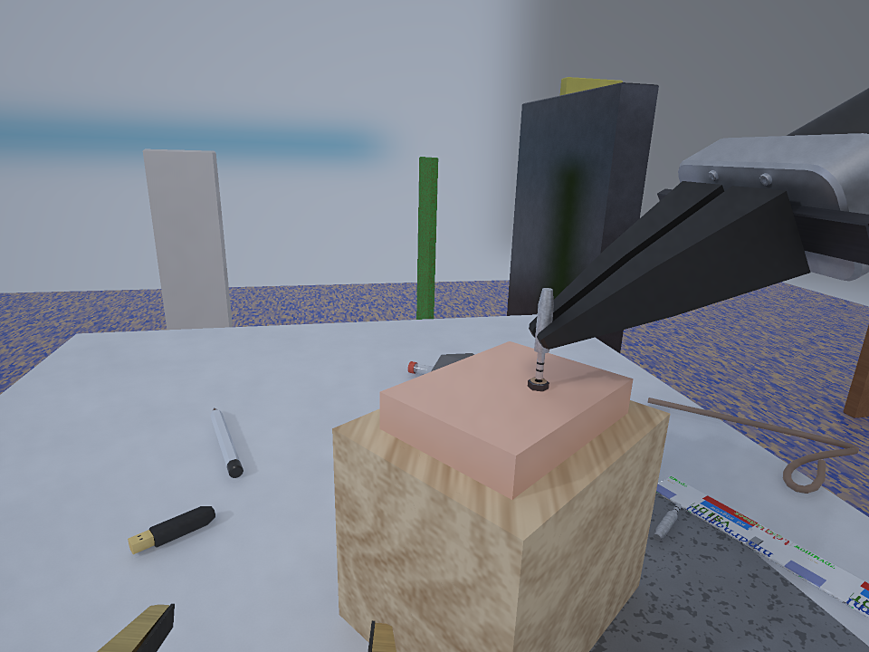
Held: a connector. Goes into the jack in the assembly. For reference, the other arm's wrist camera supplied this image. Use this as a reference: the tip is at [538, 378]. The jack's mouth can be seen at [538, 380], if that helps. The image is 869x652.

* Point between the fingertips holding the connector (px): [535, 337]

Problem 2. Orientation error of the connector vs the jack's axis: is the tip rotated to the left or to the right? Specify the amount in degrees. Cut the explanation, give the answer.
0 degrees

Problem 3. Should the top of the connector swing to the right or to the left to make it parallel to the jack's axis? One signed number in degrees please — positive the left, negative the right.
0
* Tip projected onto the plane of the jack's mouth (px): [538, 380]
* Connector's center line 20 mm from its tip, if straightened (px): [542, 338]
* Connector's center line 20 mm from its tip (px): [542, 338]
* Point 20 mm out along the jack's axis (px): [542, 340]

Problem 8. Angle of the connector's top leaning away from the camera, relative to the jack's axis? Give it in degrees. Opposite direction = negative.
0
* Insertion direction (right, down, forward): [-0.03, 0.95, 0.31]
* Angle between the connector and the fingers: 59 degrees
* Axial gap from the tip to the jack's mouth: 1 mm
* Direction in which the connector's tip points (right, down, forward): [-0.03, 0.95, 0.31]
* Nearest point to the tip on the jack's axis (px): [538, 378]
